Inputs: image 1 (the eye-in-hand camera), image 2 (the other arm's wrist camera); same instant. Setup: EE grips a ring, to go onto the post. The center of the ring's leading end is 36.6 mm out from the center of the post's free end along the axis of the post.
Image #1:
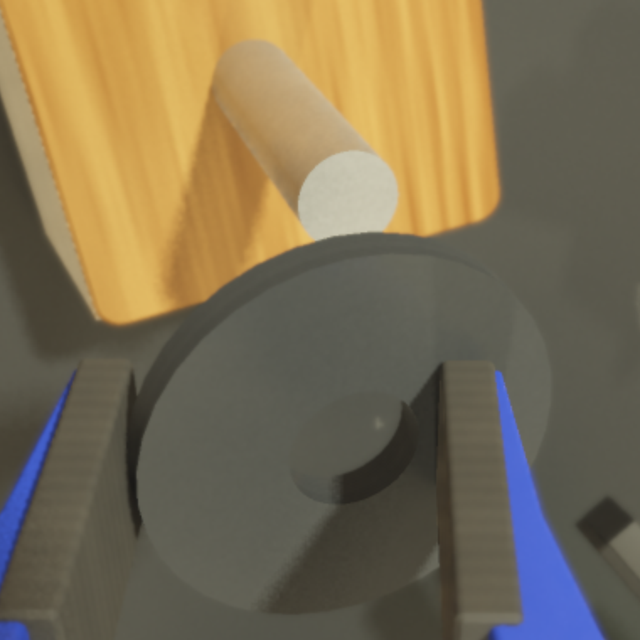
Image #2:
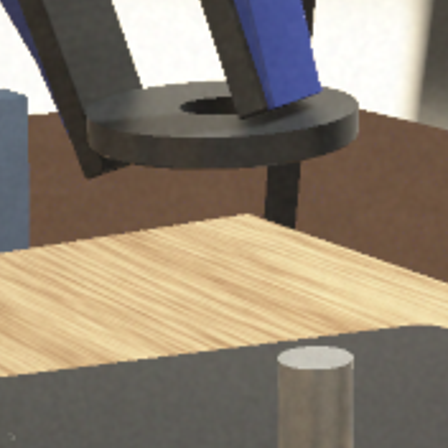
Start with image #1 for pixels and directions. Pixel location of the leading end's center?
[338, 422]
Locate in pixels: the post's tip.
[348, 200]
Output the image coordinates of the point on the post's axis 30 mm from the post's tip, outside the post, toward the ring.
[435, 310]
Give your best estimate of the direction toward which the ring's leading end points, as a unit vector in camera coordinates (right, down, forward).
[-0.36, -0.55, 0.75]
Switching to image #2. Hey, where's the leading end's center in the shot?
[223, 135]
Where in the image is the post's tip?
[315, 357]
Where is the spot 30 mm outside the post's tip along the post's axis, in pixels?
[315, 177]
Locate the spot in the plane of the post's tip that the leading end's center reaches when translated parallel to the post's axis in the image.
[230, 356]
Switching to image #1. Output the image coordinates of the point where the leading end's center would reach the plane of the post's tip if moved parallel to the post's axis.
[251, 268]
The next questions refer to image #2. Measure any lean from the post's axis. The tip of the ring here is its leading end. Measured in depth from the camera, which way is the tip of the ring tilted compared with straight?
Away from the camera
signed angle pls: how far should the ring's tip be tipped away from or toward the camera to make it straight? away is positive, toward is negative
-5°
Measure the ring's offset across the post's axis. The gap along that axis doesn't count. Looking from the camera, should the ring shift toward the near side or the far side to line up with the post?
Near side
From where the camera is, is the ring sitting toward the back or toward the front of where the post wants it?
back
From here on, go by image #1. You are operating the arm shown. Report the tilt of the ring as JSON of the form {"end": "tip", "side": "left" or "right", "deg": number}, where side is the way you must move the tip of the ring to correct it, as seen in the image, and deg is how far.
{"end": "tip", "side": "right", "deg": 3}
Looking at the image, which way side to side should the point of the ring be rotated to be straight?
Right
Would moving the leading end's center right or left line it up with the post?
Right
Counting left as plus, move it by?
-12.7 mm
